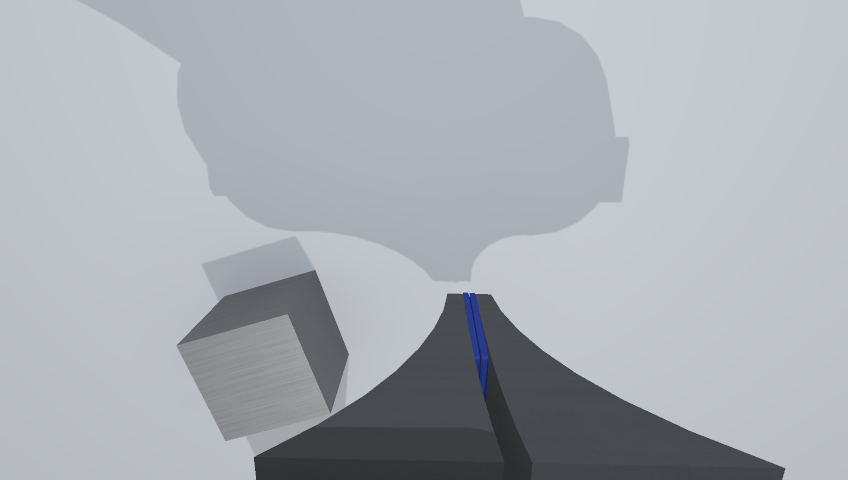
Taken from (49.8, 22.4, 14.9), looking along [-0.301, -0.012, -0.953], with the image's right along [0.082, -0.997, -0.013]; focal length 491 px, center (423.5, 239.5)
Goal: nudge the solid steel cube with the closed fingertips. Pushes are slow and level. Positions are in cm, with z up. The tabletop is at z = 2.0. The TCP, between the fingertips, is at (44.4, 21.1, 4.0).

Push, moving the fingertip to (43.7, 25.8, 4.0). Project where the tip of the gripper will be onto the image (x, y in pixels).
(273, 329)

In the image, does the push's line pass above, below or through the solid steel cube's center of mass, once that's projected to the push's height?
Above it

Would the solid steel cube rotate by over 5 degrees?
Yes.
